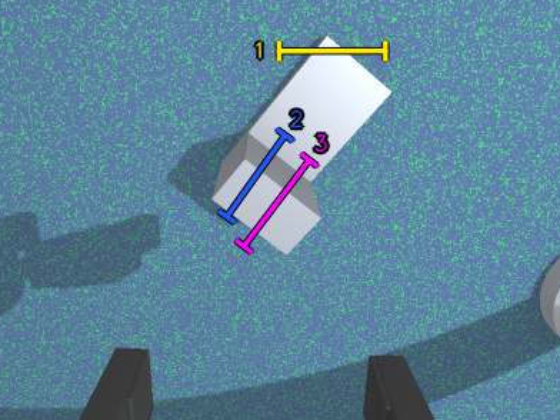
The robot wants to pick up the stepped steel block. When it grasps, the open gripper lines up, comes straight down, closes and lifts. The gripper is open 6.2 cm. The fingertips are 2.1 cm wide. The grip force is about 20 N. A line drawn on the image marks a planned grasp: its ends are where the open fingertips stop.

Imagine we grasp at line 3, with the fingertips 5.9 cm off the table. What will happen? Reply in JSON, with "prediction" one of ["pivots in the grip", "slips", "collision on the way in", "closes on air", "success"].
{"prediction": "success"}
